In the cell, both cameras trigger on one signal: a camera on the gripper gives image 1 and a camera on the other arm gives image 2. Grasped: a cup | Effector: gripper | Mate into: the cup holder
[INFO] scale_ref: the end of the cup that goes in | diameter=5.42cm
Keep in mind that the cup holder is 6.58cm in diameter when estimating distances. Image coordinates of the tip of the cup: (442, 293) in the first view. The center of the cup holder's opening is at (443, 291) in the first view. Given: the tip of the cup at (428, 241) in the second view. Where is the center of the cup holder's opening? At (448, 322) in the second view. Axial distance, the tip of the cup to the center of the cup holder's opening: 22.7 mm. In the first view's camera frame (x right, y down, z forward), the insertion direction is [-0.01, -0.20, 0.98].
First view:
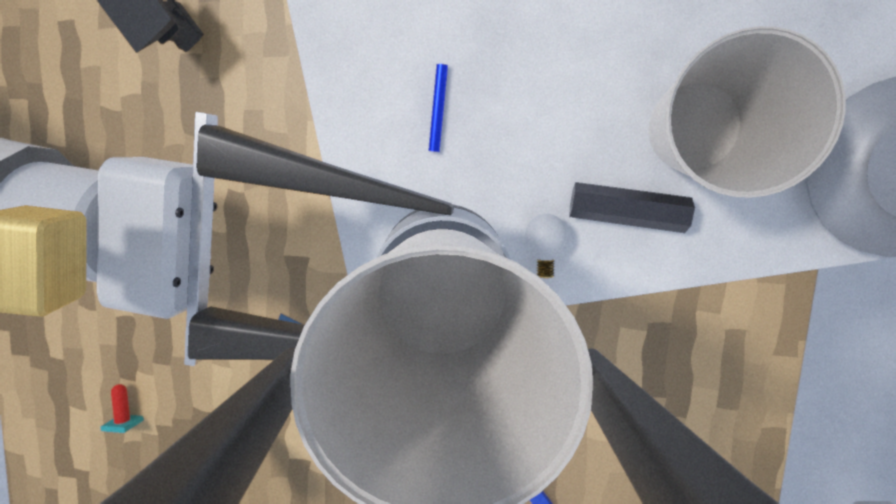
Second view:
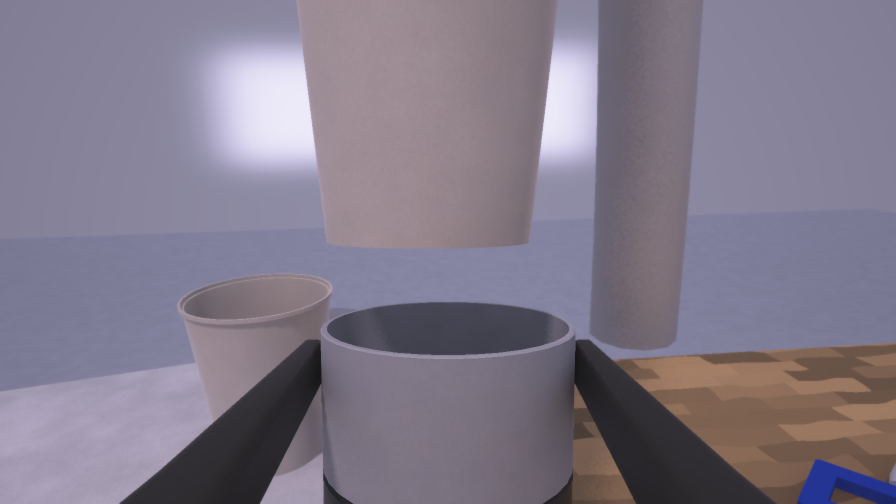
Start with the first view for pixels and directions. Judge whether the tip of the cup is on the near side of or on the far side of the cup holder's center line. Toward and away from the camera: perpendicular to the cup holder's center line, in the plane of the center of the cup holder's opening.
Near side
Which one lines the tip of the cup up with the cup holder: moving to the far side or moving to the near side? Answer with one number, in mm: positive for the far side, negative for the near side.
5.3
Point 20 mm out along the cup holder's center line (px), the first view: (443, 304)
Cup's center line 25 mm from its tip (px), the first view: (442, 312)
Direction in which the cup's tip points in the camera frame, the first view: [-0.01, -0.20, 0.98]
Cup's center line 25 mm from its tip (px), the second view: (428, 148)
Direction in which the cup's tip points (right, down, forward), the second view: [0.00, 1.00, 0.08]
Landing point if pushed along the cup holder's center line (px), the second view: (429, 323)
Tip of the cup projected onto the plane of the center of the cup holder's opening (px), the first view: (442, 279)
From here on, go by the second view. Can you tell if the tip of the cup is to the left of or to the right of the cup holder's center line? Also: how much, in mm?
5.2 mm left
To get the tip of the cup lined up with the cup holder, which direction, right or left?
Right
